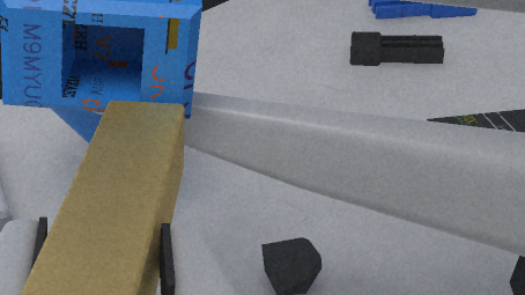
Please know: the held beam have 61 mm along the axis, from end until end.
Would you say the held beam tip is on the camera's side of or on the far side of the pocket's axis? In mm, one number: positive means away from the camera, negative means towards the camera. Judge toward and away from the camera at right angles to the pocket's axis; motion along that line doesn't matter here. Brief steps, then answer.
Tip at (146, 136), pocket at (101, 63)
Gap along the axis ≈ 1.9 mm
Pushed straight in, it lands at (146, 131)
Its miss has a component of 59.5 px away from the camera
Scale that way ≈ 4.56 px/mm
Offset = 59.5 / 4.56 = 13.0 mm
Answer: 13.0
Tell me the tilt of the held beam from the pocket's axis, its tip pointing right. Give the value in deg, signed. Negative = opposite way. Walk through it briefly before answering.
Tip at (146, 136)
30 mm back along its center line: (117, 222)
If it were straight, that would be at (136, 224)
The difference has a component of 19.4 px left
At about 6.16 px/mm, that's 19.4 / 6.16 = 3.1 mm
Its tail end leans asin(3.1 / 30) = 6° that way, so its tip points right
Answer: 6
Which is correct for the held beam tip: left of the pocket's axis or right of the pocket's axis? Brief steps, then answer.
Tip at (146, 136), pocket at (101, 63)
Gap along the axis ≈ 1.9 mm
Pushed straight in, it lands at (146, 131)
Its miss has a component of 55.4 px right
Scale that way ≈ 5.1 px/mm
Offset = 55.4 / 5.1 = 10.9 mm
Answer: Right
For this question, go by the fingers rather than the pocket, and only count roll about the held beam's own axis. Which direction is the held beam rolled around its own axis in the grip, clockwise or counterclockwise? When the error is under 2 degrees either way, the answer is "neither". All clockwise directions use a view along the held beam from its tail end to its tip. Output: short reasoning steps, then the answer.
Across its tip, its midline runs from (108, 133) to (184, 138)
Square in the fingers, that would run from (108, 131) to (184, 141)
So it's rolled about 4° counterclockwise
Answer: Counterclockwise
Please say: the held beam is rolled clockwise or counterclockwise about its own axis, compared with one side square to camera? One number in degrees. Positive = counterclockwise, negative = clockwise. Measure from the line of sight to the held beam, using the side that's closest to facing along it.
17
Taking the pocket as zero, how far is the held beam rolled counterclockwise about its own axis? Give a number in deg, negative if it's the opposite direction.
4
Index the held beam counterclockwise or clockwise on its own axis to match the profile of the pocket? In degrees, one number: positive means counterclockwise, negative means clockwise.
-4
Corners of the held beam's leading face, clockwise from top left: (107, 99), (184, 104), (183, 171), (110, 165)
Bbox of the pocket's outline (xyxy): [61, 23, 144, 102]
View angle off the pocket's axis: 24 degrees
